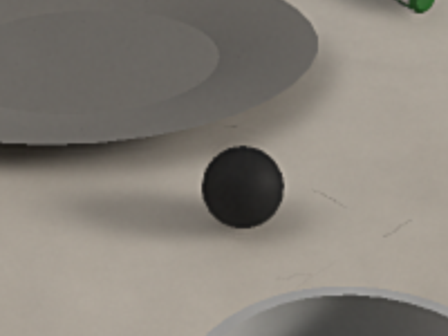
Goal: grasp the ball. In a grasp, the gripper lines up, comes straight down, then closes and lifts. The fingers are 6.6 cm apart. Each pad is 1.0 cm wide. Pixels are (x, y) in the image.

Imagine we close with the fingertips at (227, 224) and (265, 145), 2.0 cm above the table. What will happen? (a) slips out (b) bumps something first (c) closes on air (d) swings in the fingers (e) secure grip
e
